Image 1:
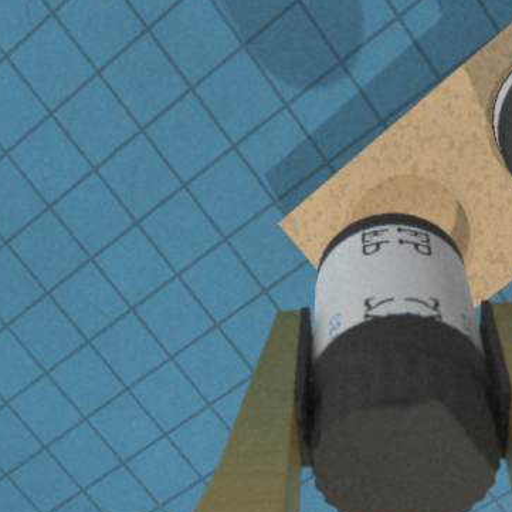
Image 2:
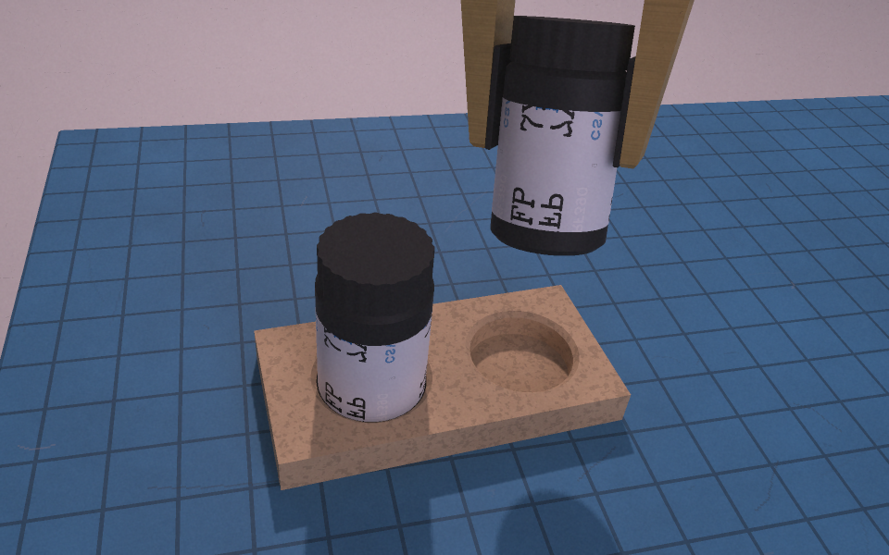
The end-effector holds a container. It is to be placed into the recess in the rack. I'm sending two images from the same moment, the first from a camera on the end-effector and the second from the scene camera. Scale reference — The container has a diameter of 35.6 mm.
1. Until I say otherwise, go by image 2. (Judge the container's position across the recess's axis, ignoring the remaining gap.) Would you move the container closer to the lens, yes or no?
No
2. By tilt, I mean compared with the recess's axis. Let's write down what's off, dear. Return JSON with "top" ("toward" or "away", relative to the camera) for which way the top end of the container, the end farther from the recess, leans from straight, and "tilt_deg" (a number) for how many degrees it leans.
{"top": "away", "tilt_deg": 19}
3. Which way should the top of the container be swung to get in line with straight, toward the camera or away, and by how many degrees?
Toward the camera, 19°
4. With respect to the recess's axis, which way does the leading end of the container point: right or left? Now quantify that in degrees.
Right, 5°
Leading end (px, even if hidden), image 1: [390, 274]
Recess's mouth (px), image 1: [408, 237]
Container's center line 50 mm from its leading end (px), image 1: [401, 414]
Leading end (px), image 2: [546, 239]
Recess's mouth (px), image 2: [522, 349]
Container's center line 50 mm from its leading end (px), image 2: [567, 73]
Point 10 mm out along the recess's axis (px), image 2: [526, 329]
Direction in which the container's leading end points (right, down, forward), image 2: [-0.07, 0.93, 0.35]
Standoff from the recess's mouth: 50.0 mm
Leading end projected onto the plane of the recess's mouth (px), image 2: [523, 352]
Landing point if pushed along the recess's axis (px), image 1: [406, 233]
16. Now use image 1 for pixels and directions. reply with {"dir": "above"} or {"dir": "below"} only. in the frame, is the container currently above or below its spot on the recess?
{"dir": "above"}
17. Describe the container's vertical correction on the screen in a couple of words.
Move it down
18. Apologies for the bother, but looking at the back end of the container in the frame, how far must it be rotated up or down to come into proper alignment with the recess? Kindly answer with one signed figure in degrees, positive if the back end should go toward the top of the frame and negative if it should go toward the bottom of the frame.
+18°
